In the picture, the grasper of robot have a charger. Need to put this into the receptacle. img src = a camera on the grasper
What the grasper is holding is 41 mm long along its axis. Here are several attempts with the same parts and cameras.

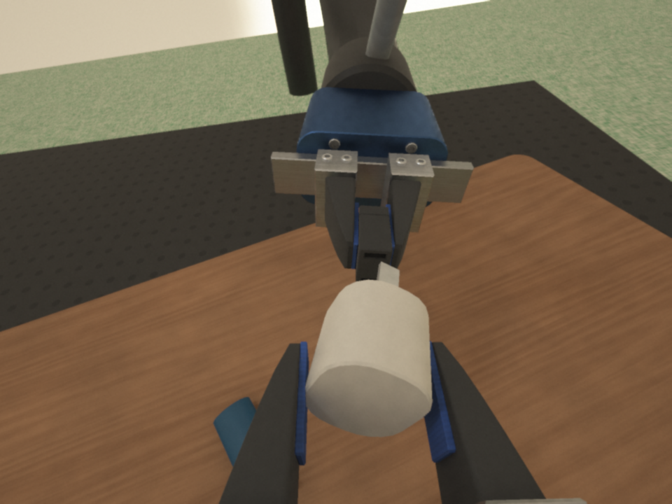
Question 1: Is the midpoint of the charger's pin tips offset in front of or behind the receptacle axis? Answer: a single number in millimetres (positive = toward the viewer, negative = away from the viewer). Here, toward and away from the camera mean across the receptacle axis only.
2.8
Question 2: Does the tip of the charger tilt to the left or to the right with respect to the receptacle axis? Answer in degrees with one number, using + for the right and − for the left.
7
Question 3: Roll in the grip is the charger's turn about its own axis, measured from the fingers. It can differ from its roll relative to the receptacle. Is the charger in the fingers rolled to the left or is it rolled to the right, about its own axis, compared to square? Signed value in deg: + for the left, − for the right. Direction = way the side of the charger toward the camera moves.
-22
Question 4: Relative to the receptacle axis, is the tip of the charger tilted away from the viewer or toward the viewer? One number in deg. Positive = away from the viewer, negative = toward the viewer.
8
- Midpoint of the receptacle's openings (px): x=373, y=269
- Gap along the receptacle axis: 7.0 mm

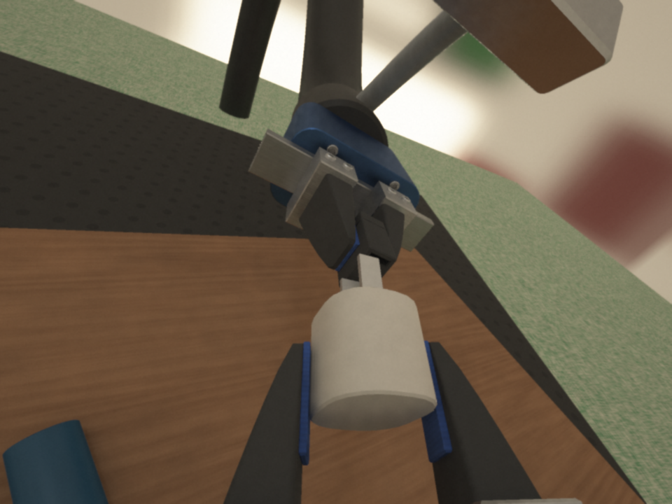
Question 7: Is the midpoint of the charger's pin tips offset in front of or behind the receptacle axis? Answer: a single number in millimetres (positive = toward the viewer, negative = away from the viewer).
5.0
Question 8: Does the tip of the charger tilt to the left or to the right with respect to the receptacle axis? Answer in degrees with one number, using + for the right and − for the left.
5
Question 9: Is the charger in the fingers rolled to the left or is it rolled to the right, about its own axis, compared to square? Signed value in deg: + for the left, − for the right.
-21
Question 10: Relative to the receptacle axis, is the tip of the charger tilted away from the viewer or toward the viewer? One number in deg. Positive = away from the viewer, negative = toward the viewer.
-13
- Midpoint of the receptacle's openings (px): x=367, y=274
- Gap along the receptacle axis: 2.7 mm

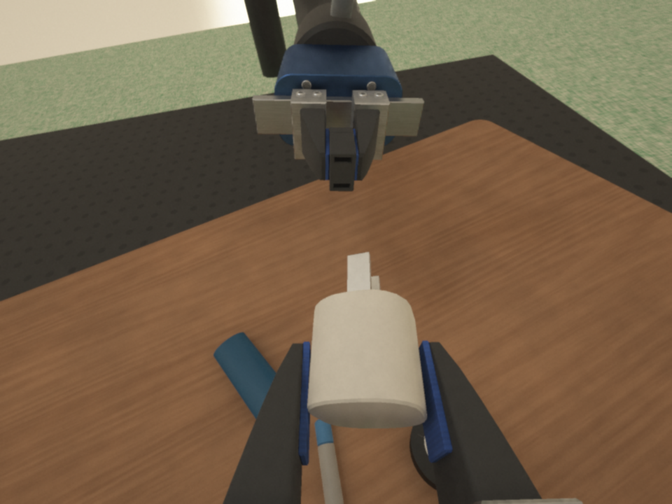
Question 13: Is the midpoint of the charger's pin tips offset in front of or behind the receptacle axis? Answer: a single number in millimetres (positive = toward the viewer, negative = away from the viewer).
1.7
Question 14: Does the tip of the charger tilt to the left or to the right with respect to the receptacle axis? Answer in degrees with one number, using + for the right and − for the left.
4
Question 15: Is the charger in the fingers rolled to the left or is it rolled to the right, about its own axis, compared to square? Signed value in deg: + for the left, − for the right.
20
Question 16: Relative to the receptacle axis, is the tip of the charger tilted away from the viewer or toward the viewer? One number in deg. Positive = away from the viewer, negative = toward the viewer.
-6
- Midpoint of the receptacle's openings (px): x=342, y=173
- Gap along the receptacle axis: 54.2 mm

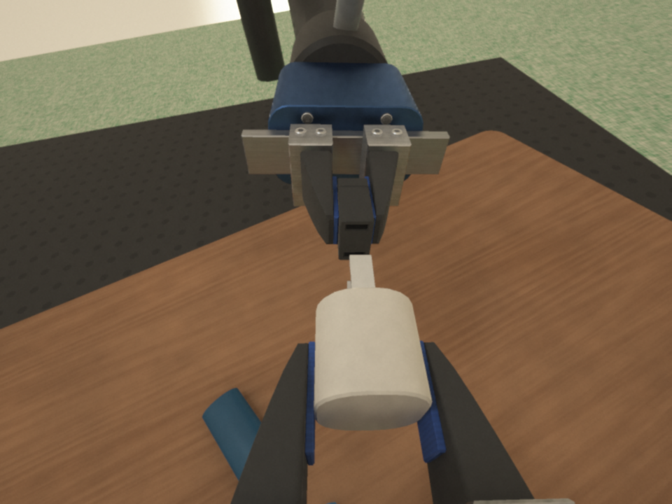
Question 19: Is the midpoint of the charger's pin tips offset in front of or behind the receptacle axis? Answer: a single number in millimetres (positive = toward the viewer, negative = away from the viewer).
0.0
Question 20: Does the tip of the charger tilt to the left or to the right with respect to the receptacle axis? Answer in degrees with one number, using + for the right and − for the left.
1
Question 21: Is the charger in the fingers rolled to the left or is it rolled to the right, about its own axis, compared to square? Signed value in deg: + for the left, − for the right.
0
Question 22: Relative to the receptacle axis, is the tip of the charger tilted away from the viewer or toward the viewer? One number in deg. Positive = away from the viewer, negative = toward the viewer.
-2
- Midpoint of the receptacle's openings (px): x=355, y=241
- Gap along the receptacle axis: 11.8 mm

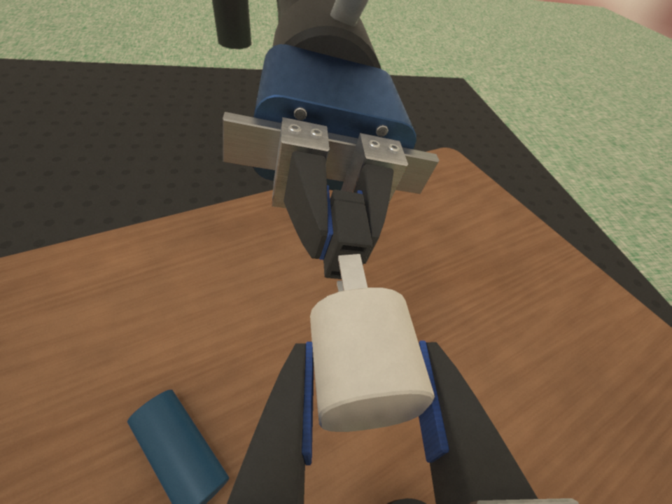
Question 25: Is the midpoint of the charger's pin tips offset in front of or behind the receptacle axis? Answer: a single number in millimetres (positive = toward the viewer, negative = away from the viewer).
0.2
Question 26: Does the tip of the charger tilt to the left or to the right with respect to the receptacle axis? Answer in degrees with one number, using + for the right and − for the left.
-3
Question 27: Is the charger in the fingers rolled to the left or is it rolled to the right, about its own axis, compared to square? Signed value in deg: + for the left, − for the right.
0
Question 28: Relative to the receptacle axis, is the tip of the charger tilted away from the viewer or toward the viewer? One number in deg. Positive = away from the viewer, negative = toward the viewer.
-1
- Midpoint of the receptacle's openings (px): x=347, y=262
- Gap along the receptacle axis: 2.5 mm

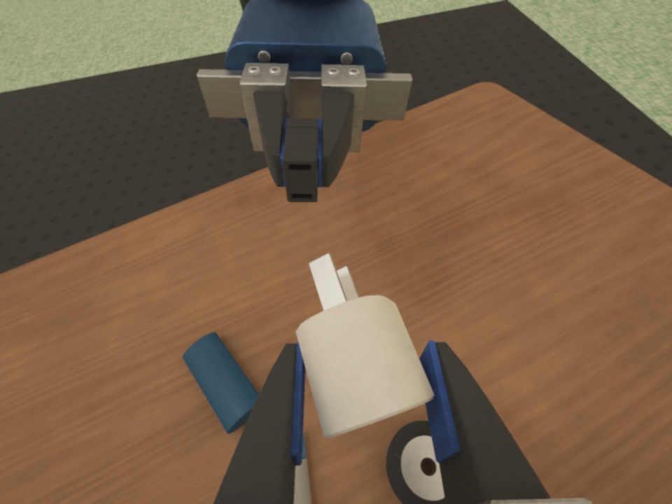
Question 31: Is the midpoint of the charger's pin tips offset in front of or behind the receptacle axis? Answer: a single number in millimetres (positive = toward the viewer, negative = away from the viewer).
-2.9
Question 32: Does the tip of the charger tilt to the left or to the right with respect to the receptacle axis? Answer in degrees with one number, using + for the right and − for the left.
-17
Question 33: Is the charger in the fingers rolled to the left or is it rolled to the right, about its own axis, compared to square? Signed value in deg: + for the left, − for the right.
27
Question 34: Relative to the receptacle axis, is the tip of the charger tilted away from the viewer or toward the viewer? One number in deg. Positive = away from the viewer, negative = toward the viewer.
-8
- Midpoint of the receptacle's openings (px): x=301, y=183
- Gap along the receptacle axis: 30.9 mm

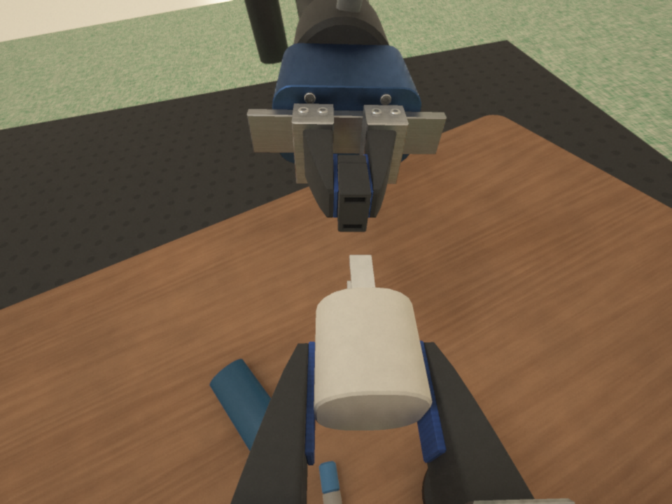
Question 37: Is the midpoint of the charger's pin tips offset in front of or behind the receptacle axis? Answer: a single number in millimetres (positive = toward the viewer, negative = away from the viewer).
0.0
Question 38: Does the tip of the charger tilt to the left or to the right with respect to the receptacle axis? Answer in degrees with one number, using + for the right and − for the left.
0
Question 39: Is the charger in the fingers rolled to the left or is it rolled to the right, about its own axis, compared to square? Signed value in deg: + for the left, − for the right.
0
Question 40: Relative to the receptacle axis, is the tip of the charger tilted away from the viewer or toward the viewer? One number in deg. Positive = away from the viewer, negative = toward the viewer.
0
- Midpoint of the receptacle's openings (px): x=353, y=214
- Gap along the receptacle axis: 24.7 mm

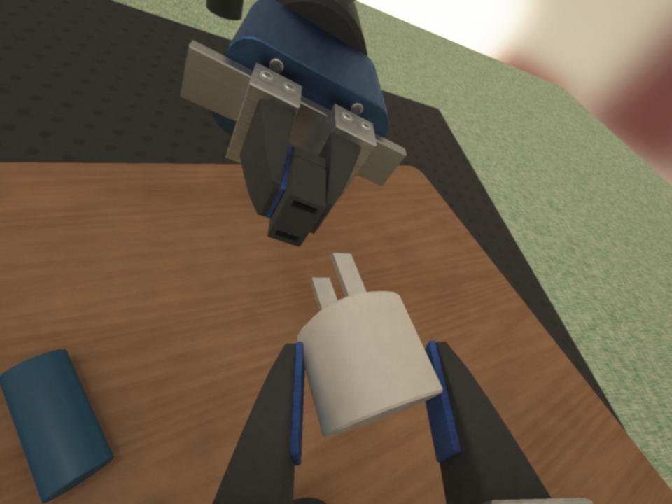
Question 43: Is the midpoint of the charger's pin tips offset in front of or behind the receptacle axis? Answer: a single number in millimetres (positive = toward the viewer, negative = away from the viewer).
-9.3
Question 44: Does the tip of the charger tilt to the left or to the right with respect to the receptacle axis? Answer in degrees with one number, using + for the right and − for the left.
-17
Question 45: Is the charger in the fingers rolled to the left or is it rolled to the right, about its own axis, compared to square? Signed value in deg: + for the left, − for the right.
-30
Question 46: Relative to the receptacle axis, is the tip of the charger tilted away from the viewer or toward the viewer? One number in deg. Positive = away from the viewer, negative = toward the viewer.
-8
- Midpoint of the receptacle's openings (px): x=295, y=223
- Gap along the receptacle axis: 8.0 mm
